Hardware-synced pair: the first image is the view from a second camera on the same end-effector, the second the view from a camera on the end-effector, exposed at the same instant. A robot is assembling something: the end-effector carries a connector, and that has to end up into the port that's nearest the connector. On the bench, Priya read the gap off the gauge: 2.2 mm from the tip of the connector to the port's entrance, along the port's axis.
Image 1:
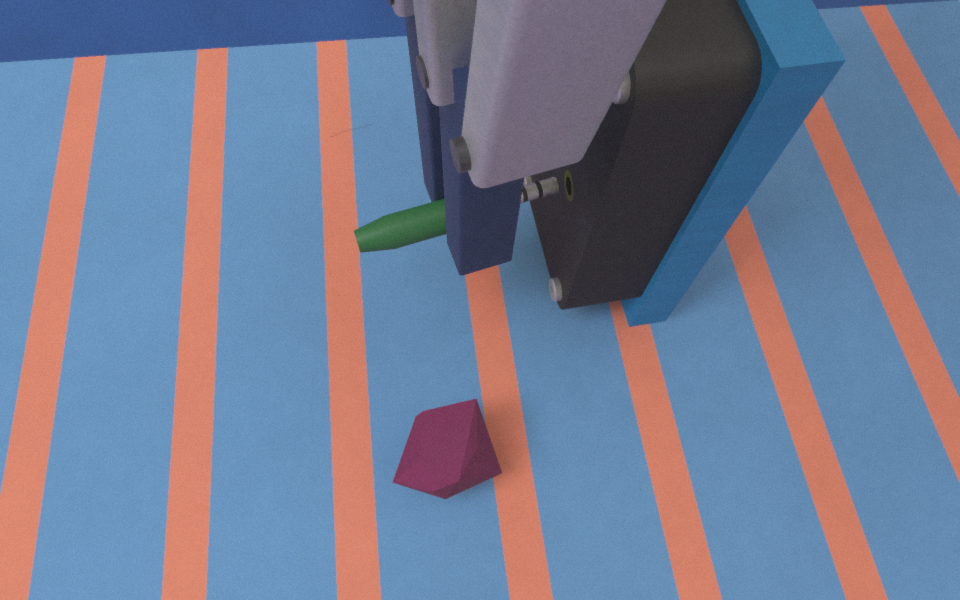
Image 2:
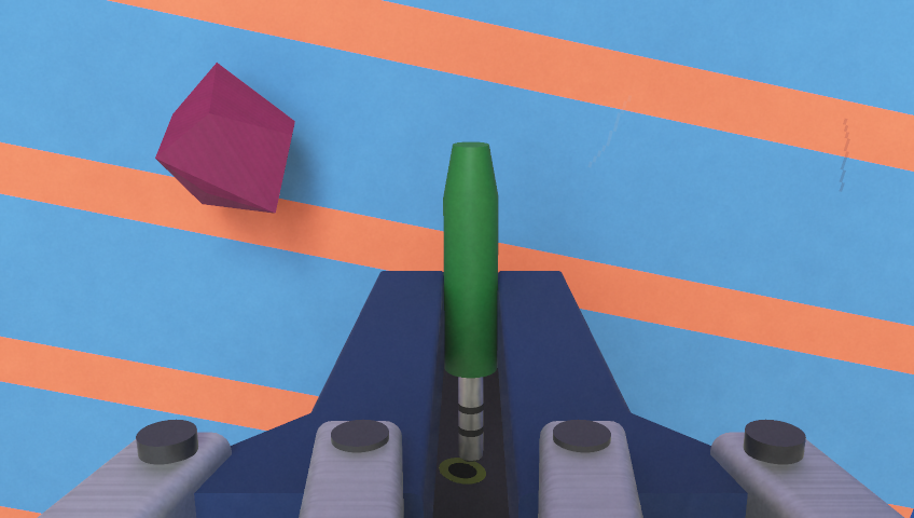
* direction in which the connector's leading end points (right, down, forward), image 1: [0.94, -0.29, 0.15]
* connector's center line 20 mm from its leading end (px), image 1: x=471, y=208
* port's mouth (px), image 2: x=462, y=470
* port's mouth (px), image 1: x=568, y=185
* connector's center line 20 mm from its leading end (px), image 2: x=470, y=326
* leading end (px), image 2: x=470, y=457
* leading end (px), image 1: x=558, y=184
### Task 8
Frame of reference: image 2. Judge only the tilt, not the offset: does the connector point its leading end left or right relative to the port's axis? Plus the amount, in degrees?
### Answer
8° right
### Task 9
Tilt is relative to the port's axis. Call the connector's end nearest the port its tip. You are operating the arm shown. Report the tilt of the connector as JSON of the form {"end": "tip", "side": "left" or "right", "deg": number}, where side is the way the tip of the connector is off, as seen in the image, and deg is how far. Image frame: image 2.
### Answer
{"end": "tip", "side": "right", "deg": 8}
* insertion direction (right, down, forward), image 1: [0.98, -0.16, 0.12]
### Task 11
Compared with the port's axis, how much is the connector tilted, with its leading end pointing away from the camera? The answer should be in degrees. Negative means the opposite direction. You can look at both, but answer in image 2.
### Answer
-1
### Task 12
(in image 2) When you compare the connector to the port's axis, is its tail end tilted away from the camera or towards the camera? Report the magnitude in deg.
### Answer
1° away
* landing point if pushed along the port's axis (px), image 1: x=567, y=182
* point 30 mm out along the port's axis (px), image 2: x=493, y=275
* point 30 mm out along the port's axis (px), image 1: x=432, y=205
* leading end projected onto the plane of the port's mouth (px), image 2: x=468, y=471
